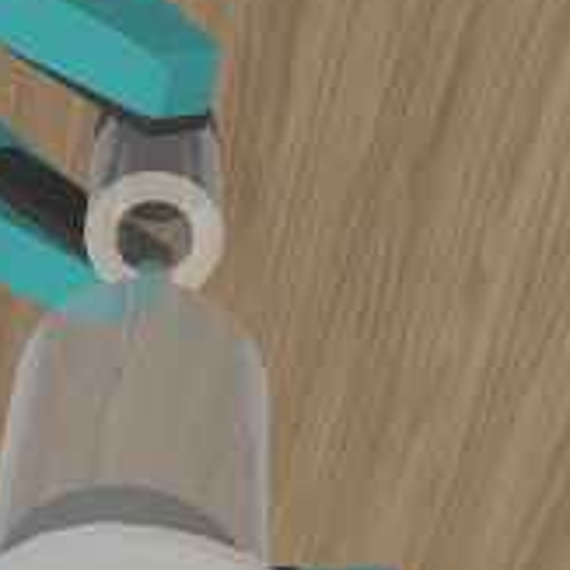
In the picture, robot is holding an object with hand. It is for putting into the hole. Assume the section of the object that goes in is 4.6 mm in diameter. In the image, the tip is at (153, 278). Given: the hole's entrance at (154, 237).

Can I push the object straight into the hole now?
Not yet. Shift the object 4 mm farther from the camera. Then slide it straight in.
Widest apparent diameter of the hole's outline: 79 px
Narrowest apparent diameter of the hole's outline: 73 px
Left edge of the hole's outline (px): (114, 236)
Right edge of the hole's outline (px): (193, 239)
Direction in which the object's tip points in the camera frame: [0.03, -0.57, 0.82]
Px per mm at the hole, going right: 10.0
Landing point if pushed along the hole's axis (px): (155, 198)
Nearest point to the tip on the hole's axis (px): (151, 320)
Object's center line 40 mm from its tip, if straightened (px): (147, 510)
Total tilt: 2°
